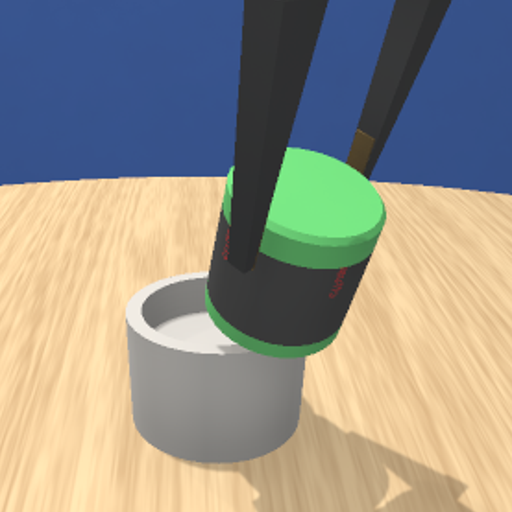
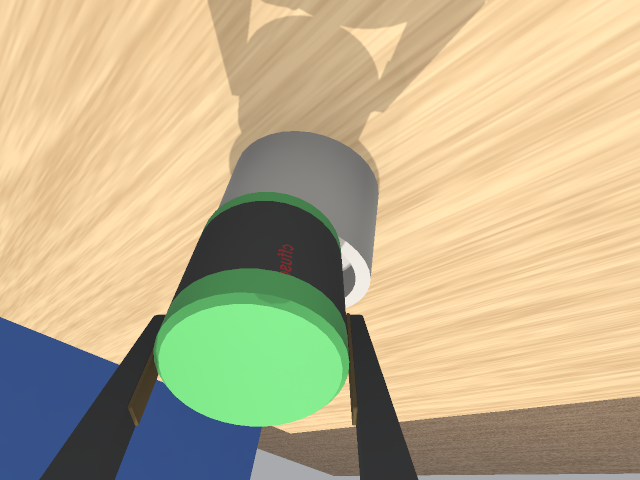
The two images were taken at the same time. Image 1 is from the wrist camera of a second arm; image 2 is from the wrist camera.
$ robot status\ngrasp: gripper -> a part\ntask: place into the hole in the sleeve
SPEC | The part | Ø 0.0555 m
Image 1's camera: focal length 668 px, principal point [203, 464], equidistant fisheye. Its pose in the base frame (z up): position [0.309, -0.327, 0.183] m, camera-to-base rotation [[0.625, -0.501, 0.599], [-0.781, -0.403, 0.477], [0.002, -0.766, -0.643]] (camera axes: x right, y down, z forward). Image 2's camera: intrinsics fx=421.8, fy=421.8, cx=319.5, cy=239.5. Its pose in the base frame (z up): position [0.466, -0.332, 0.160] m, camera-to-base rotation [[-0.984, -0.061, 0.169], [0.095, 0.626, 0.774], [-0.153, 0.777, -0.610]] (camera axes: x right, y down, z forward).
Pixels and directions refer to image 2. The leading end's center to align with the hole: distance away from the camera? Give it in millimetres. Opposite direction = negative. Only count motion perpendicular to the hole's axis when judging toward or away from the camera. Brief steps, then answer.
Image 2: leading end at [271, 251], hole at [285, 272]
Image 1: leading end at [273, 308], hole at [217, 307]
Let g be the gap along the axis, d the offset away from image 2's camera, and s the offset to the right in image 2
s ≈ -8.2 mm
In image 2 it looks -6.8 mm out along the axis: 0.85 g + 0.53 d + 0.01 s = -6.8
In image 1 it looks 22.1 mm across the axis (right is positive): -0.57 d - 0.82 s = 22.1
Solving: g = 8.9 mm, d = -27.0 mm
Final answer: 27.0
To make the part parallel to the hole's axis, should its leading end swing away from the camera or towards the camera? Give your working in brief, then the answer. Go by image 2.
If it were straight, the part would be seen about 55° from end-on
It's seen about 35° from end-on
Its tail end leans 55 - 35 = 20° towards the camera, so its leading end points away from the camera
Final answer: towards
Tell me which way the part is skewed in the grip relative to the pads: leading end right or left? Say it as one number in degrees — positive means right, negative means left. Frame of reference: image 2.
0
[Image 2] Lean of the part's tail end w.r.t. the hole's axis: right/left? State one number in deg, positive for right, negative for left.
4
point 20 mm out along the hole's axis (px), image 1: [218, 265]
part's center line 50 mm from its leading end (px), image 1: [302, 210]
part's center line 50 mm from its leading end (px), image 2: [255, 346]
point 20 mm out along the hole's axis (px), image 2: [276, 310]
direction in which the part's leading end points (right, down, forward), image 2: [0.00, -0.55, 0.84]
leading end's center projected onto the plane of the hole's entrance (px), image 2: [276, 233]
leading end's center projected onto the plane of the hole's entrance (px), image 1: [271, 328]
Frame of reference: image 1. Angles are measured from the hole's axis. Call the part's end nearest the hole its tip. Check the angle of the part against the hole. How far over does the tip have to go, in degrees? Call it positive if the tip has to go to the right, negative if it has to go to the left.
+9°
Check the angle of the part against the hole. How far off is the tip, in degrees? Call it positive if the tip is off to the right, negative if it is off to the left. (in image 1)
-9°
